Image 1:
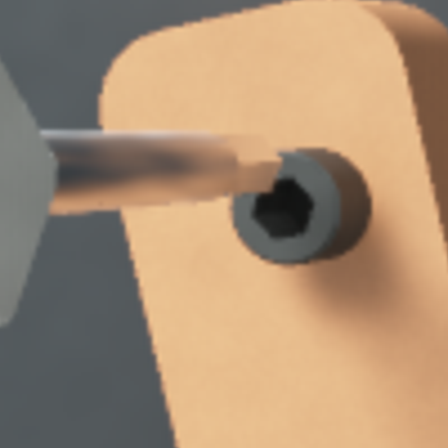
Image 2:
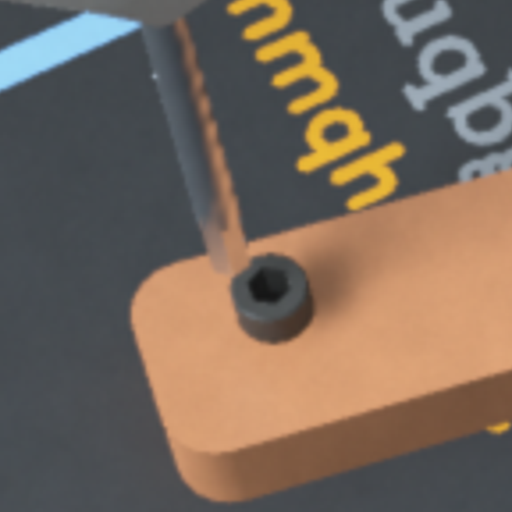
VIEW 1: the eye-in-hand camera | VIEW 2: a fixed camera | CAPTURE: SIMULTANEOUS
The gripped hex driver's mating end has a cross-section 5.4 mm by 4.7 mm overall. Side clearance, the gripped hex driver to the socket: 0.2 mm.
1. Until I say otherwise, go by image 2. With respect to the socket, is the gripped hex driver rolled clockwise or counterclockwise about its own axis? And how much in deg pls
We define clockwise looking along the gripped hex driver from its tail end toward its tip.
clockwise, 5°
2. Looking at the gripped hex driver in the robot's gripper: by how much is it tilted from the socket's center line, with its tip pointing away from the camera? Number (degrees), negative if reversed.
-6
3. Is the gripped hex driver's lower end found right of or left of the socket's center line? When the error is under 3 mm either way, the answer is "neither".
left
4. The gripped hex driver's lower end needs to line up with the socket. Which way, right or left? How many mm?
right, 3.8 mm
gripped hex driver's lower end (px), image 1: (251, 165)
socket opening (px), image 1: (283, 208)
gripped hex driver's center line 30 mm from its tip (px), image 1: (90, 172)
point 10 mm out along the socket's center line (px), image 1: (226, 215)
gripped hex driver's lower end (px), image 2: (230, 261)
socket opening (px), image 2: (268, 285)
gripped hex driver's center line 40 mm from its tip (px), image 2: (176, 65)
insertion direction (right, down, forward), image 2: [-0.07, 0.41, 0.91]
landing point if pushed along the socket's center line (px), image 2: (237, 285)
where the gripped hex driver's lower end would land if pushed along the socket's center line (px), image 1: (286, 162)
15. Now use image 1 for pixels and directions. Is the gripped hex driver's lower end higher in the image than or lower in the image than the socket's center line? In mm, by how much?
higher, 3.9 mm
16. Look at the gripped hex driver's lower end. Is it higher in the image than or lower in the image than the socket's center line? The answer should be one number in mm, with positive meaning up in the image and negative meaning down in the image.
+3.9
